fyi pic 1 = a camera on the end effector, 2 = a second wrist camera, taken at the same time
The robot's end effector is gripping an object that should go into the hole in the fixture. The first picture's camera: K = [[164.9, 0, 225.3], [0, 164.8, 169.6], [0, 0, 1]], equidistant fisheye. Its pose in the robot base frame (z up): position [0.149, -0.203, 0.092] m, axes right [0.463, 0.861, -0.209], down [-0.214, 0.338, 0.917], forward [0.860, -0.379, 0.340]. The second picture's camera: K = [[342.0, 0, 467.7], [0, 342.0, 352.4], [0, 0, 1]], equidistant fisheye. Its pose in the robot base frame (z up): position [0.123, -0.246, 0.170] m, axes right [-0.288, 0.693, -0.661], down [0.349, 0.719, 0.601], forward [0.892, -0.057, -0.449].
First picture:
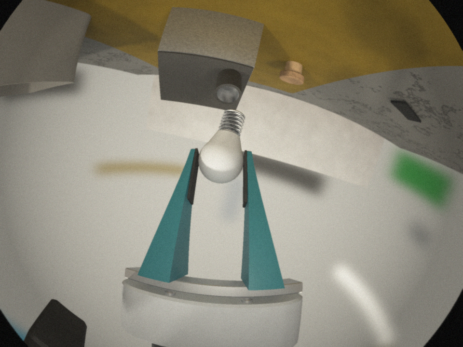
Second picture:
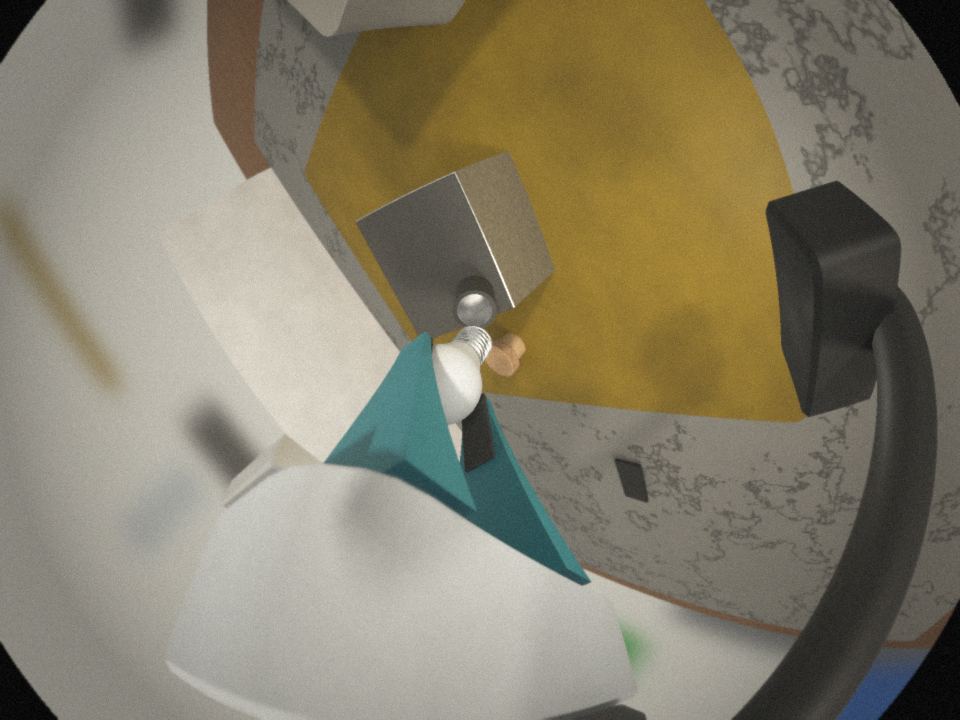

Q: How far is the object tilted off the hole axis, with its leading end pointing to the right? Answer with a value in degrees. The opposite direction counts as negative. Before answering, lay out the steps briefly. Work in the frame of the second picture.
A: Leading end at x=475, y=341
30 mm back along its center line: x=448, y=375
If it were straight, that would be at x=475, y=378
The difference has a component of 27.4 px to the left
At about 2.54 px/mm, that's 27.4 / 2.54 = 10.8 mm
Its rear end leans asin(10.8 / 30) = 21° that way, so its leading end points to the right
So: 21
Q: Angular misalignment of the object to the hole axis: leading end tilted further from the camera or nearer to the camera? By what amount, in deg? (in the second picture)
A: nearer, 1 deg
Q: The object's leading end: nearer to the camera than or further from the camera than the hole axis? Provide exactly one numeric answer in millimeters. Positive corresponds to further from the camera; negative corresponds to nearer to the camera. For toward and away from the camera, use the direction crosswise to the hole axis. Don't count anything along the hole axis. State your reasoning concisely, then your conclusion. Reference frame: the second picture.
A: The second picture: leading end at x=475, y=341, hole at x=474, y=310
The first picture: leading end at x=234, y=114, hole at x=227, y=94
Let g be the gap along the axis, d the offset away from the second picture's camera, and s the offset to the right in the second picture
s ≈ 0.9 mm
In the second picture it looks 14.0 mm out along the axis: 0.41 g + 0.91 d - 0.01 s = 14.0
In the first picture it looks 14.4 mm out along the axis: 0.64 g + 0.43 d - 0.64 s = 14.4
Solving: g = 18.7 mm, d = 7.0 mm
So: 7.0
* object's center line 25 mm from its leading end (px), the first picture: x=225, y=145
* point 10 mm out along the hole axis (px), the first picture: x=227, y=102
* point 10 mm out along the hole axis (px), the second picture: x=474, y=319
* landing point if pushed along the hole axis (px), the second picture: x=476, y=323
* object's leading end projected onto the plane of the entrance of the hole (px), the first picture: x=235, y=98
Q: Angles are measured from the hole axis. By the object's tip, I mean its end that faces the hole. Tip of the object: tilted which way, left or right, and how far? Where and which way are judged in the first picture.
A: 11° to the right
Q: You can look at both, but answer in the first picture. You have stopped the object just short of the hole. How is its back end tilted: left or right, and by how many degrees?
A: Left, 11°
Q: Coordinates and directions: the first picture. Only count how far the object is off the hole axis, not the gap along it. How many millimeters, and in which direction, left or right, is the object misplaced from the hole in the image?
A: 6.3 mm, right
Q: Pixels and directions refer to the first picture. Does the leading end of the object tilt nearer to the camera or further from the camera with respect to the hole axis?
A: nearer
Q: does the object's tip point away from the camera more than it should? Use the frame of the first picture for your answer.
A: no
